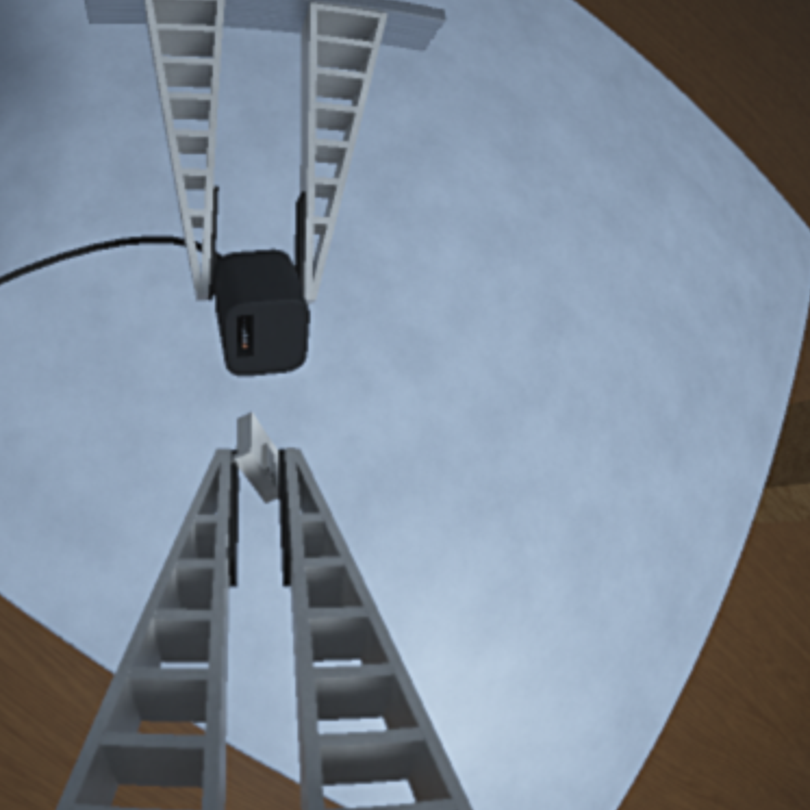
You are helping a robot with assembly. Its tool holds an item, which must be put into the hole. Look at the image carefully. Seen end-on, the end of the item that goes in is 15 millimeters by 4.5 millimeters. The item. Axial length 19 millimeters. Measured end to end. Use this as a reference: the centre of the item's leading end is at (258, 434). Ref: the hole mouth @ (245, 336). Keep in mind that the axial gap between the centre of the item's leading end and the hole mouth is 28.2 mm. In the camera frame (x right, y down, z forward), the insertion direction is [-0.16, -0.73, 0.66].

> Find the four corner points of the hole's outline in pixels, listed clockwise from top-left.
(236, 315), (254, 314), (254, 356), (236, 357)
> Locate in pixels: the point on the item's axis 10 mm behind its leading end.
(258, 457)
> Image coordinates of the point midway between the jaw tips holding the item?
(258, 465)
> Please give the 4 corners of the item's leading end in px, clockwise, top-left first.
(237, 417), (251, 410), (278, 450), (263, 456)
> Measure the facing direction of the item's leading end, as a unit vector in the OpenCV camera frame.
[-0.02, -0.60, 0.80]
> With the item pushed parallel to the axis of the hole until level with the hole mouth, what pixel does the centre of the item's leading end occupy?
(243, 365)
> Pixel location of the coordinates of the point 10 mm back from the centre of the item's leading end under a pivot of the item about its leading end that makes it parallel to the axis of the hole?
(263, 462)
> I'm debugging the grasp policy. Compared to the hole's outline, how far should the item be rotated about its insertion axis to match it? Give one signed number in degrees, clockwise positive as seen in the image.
28°
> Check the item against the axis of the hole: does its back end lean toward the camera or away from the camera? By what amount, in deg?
12° toward
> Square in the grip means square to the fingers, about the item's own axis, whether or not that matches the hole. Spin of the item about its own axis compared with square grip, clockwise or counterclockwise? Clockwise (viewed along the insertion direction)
counterclockwise
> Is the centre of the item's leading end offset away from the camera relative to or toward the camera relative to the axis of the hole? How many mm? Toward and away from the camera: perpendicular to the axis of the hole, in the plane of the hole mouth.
11.0 mm away
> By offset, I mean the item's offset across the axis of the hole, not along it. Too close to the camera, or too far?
Too far.
